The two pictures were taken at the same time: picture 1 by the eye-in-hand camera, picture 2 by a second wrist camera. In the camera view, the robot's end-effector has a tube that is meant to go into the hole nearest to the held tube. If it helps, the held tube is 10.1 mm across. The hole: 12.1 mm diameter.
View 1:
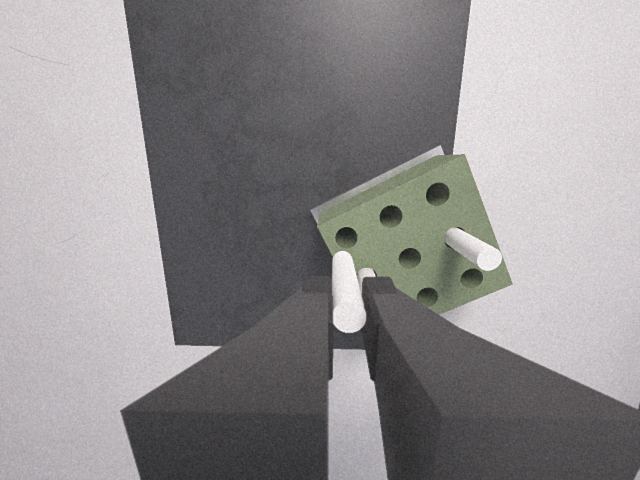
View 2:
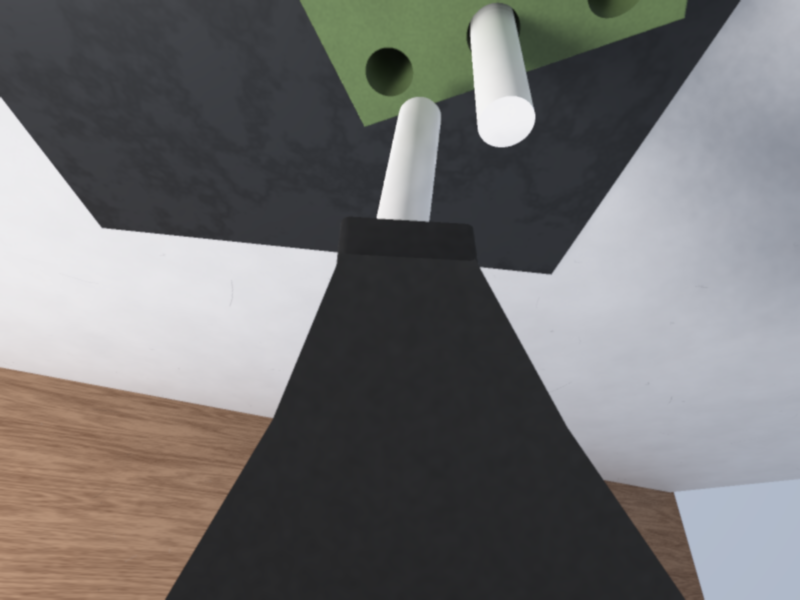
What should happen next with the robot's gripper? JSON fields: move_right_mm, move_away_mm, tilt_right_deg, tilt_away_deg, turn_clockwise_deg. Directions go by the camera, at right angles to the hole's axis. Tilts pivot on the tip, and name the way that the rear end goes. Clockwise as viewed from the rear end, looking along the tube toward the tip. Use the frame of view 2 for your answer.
{"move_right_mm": -8.5, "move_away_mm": -2.6, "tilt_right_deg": 4, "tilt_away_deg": -1, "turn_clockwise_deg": 0}

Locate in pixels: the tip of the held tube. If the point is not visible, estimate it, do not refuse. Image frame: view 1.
[342, 260]

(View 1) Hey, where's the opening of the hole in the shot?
[346, 237]

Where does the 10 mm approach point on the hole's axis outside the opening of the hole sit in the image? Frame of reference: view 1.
[347, 242]

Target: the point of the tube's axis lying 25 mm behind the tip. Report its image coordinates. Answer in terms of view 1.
[344, 276]

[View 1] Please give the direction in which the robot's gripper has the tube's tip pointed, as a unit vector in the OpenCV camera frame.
[0.04, -0.20, 0.98]

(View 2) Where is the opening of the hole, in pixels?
[389, 73]

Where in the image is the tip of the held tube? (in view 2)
[420, 115]

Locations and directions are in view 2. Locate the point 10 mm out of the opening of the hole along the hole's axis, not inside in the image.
[386, 95]

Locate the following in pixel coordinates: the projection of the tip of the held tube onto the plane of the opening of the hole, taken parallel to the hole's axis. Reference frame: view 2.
[421, 86]

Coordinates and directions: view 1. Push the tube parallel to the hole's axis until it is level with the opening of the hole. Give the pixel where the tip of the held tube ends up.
[341, 252]
